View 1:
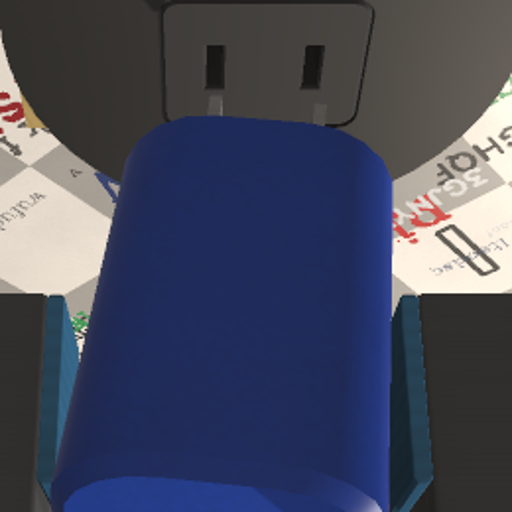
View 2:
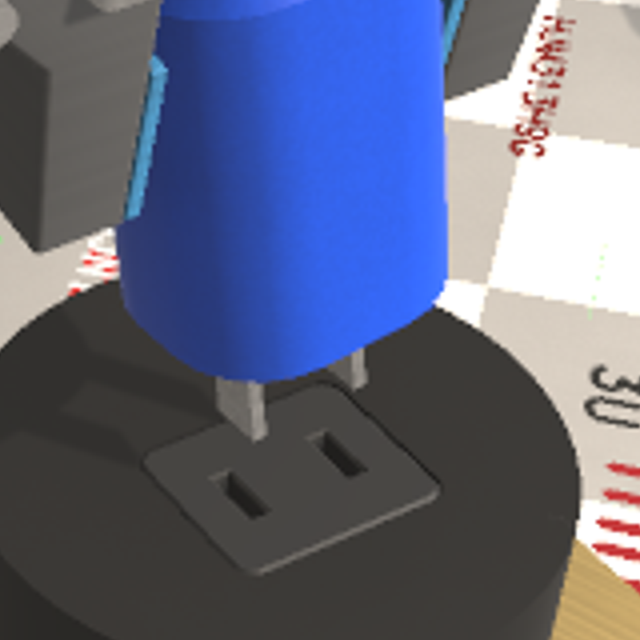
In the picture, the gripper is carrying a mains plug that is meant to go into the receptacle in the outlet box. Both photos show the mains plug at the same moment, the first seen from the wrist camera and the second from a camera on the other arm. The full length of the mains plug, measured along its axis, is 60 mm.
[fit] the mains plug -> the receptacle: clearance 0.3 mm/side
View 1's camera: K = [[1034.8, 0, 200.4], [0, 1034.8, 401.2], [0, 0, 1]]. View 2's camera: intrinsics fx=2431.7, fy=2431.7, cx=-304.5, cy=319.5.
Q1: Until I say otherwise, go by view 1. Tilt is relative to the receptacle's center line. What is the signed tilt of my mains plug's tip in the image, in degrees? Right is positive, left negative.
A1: 6.2°
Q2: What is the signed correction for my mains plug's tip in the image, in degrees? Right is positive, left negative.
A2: -6.2°
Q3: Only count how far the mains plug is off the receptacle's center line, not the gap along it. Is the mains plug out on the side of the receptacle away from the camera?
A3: No
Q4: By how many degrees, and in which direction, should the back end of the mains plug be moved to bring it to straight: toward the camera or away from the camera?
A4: 6.1°, away from the camera
